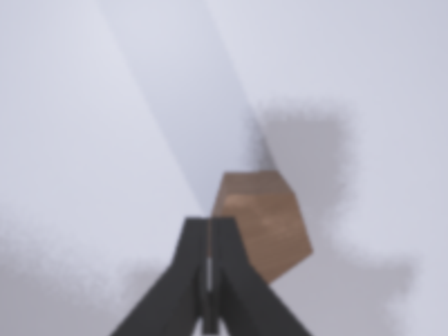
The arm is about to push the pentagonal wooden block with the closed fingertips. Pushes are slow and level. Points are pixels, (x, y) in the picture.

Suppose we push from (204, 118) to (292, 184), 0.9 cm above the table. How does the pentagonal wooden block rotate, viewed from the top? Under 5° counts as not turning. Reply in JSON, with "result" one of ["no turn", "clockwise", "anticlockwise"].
{"result": "clockwise"}
